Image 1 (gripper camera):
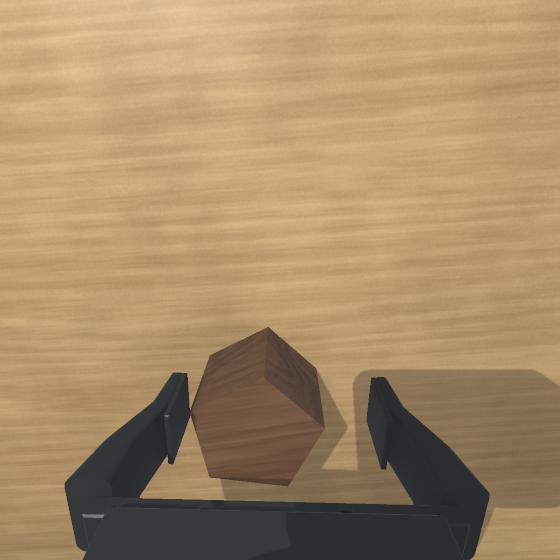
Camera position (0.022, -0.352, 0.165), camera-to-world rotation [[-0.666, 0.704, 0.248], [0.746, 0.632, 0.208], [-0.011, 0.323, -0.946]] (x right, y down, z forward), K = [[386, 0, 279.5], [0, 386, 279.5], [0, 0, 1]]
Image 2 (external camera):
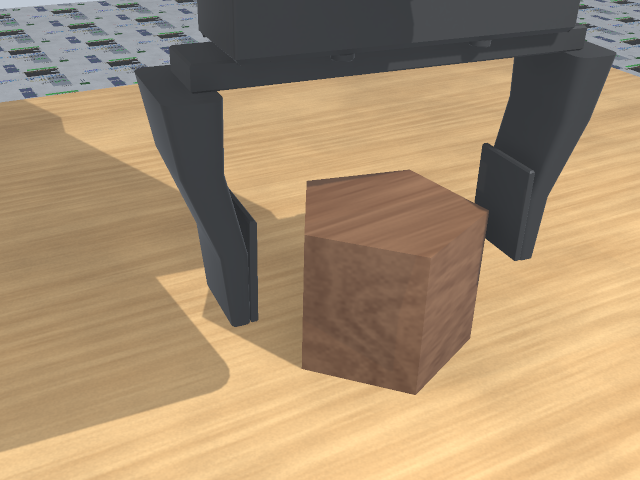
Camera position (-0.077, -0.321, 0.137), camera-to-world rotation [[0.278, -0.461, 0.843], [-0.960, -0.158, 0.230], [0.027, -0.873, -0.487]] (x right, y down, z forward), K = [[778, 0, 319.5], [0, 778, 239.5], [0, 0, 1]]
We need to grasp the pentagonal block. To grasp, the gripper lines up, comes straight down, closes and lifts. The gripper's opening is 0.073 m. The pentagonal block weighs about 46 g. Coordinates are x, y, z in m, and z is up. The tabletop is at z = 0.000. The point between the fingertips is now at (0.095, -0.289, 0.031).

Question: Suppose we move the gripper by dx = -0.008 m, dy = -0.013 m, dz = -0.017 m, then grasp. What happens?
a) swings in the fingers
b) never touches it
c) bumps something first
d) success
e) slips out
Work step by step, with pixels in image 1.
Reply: Open fingertips: (184, 342) and (351, 345)
Their height above the table: 0.014 m
Way in: clear.
The fingers overlap it by 0.028 m from their tips.
They meet a corner or a slope.
That's too steep for friction to hold.
Answer: e
